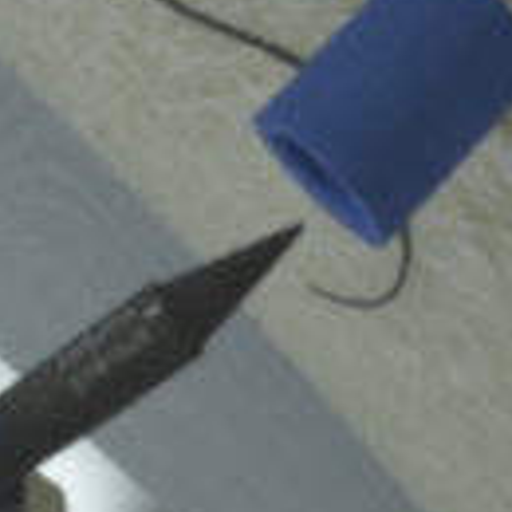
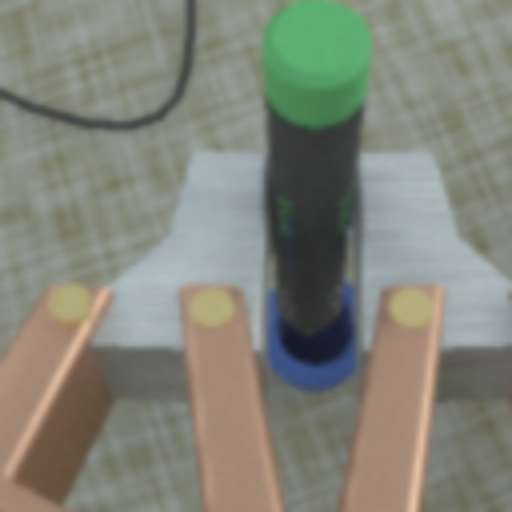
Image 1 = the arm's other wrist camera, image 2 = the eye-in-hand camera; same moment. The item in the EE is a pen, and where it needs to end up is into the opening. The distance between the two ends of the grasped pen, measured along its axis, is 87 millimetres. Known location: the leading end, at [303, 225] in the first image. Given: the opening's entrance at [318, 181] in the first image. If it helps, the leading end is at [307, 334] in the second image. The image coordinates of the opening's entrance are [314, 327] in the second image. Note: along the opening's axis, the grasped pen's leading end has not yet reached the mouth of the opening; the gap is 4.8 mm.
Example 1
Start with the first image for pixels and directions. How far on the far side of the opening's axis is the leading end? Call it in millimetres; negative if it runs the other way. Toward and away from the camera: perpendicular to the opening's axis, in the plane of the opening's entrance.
-0.5

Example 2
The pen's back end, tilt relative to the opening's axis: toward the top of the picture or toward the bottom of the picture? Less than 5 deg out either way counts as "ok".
Up

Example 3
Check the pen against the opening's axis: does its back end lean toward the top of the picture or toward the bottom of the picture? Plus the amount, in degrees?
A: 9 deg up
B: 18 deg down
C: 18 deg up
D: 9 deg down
A

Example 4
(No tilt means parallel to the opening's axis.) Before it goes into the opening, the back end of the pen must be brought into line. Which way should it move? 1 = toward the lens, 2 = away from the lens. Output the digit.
1

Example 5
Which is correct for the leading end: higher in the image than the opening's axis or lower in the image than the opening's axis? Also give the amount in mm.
Lower, 2.2 mm

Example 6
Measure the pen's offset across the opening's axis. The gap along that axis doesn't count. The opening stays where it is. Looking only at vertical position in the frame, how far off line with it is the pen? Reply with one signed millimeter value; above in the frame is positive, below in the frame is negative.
-2.2 mm

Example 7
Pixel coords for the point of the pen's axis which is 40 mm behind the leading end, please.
[29, 422]

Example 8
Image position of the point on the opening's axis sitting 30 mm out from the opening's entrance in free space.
[131, 368]

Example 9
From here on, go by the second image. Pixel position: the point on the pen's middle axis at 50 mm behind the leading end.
[311, 210]

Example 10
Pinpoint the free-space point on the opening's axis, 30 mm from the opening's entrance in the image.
[315, 303]

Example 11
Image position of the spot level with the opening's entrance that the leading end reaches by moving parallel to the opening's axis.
[307, 337]

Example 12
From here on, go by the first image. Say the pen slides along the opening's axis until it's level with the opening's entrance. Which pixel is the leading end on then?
[332, 195]

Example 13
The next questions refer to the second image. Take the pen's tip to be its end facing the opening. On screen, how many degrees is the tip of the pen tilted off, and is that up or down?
12°, down
